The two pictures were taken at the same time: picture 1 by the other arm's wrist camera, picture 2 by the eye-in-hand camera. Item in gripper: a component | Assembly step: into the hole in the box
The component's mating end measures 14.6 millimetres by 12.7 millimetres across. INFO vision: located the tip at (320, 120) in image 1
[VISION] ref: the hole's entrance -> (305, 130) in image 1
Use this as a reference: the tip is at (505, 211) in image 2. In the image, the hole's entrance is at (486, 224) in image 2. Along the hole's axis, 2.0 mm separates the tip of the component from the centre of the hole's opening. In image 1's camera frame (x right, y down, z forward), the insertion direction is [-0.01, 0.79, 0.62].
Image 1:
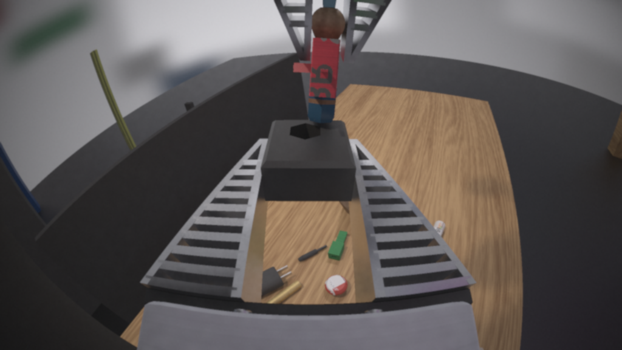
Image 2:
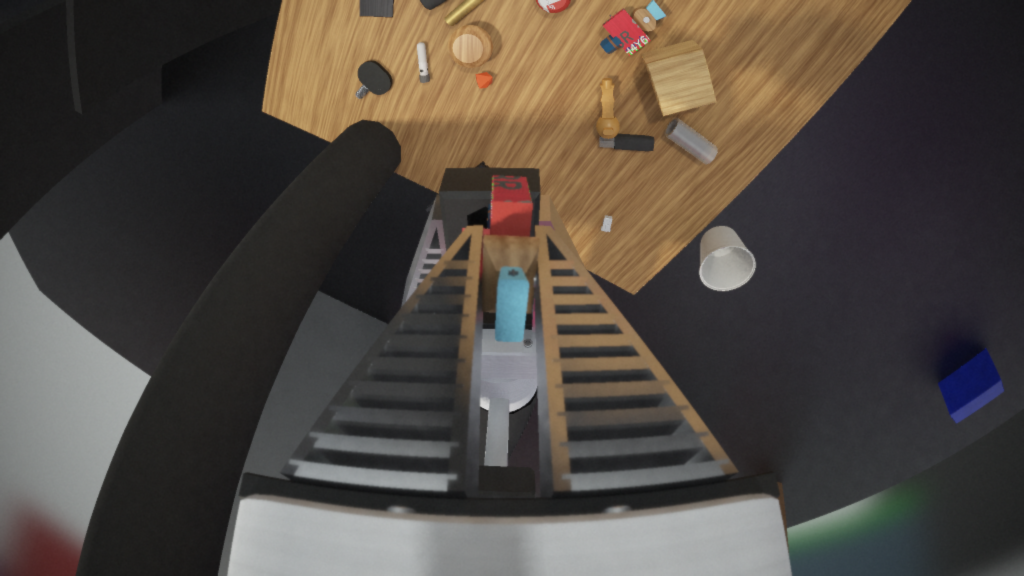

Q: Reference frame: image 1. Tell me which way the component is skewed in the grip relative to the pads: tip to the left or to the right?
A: Left
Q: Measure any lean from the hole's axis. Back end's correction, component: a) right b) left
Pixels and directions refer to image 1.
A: b
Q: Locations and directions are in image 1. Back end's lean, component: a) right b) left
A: a
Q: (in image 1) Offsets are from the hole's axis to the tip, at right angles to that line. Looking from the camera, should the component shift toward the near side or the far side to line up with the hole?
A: Near side
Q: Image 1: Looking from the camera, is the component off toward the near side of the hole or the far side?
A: Far side
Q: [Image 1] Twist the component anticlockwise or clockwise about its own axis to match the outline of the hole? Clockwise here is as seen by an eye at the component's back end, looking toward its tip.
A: Anticlockwise
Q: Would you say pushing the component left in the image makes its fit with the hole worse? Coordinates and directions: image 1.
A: No
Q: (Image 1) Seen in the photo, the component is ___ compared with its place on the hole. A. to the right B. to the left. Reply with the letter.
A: A
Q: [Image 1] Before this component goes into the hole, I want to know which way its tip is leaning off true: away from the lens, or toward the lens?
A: Toward the lens
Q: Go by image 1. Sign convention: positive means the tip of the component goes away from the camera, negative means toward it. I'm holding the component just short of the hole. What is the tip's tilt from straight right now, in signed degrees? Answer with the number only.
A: -13.3
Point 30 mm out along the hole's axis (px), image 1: (305, 68)
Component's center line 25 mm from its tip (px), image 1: (324, 69)
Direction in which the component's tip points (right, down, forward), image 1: [-0.06, 0.91, 0.42]
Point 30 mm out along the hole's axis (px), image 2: (480, 278)
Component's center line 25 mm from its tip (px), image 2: (506, 241)
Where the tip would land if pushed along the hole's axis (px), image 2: (505, 208)
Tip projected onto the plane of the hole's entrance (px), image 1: (320, 124)
